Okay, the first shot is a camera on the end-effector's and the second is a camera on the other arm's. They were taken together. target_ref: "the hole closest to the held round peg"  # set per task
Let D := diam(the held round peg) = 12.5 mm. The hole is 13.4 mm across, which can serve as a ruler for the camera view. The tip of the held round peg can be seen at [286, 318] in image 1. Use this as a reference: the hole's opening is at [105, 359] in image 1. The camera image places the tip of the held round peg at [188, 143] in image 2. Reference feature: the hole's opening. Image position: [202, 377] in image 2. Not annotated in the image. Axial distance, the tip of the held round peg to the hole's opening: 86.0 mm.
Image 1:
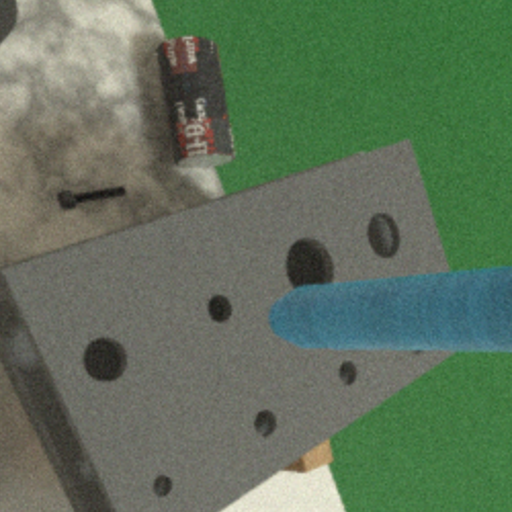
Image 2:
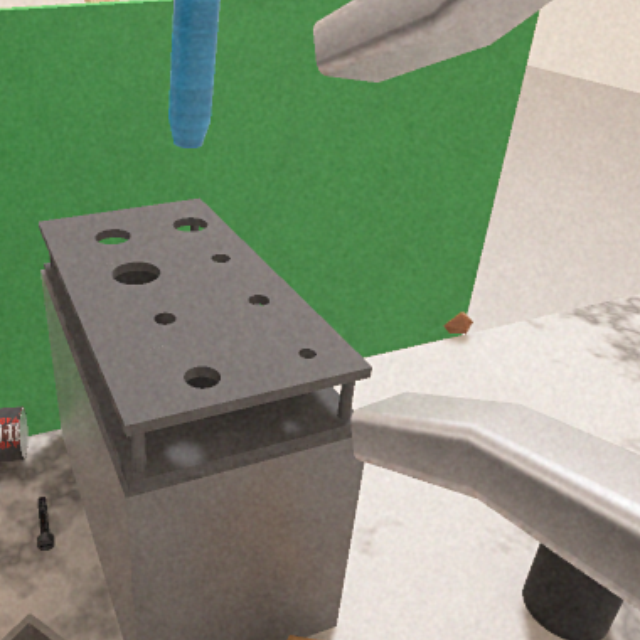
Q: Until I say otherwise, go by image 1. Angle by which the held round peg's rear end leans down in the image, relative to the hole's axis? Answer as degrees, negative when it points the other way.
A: 3
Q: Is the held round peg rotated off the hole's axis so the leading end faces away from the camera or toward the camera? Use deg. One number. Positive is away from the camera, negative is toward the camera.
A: 3
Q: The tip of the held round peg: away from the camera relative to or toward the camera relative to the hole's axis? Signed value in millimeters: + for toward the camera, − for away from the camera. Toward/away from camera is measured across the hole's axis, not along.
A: -3
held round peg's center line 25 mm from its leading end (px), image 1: [362, 314]
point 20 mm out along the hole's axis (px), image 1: [135, 356]
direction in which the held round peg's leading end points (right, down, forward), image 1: [-0.65, -0.03, 0.76]
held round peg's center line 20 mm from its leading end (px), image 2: [192, 76]
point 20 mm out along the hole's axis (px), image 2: [202, 331]
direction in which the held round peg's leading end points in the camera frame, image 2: [-0.05, 0.83, 0.55]
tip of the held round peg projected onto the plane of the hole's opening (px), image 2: [189, 373]
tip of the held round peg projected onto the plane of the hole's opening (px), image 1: [112, 343]
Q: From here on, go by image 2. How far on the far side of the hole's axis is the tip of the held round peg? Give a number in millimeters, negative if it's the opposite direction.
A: 3
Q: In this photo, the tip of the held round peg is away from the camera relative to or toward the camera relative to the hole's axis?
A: away
